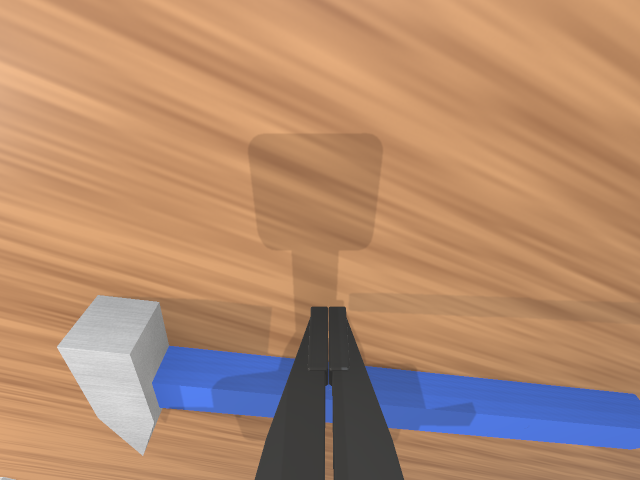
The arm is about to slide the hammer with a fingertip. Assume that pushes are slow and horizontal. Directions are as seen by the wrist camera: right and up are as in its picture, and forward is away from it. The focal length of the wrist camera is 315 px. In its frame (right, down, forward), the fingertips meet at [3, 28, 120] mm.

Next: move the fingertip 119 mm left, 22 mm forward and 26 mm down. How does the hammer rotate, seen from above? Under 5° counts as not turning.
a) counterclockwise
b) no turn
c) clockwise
a

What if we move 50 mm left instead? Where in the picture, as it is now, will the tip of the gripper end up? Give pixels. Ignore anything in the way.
[198, 314]

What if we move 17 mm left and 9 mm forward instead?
[286, 309]
